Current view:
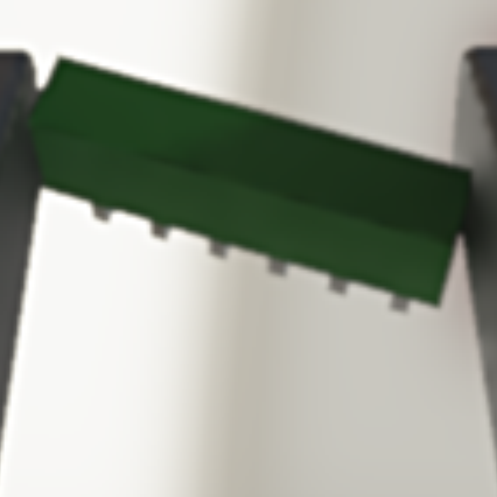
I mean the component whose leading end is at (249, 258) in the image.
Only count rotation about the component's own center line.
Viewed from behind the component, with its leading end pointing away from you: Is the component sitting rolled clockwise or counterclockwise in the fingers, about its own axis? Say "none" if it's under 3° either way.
Clockwise
